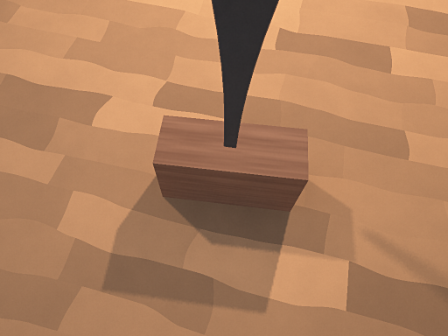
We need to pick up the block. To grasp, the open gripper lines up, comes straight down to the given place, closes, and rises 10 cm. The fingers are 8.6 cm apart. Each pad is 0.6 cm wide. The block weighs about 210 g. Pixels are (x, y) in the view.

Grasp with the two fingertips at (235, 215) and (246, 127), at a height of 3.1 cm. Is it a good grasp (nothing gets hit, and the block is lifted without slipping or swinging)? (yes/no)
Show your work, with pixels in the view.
Way in: clear.
The fingers overlap it by 3.4 cm from their tips.
Width at the pads: 4.4 cm
Once gripped, the pads press on it head-on.
Weight: about 210 g
Center of mass: (229, 165), 1.1 cm horizontally from the middle of where it's gripped
The pads can hold that.
Answer: yes
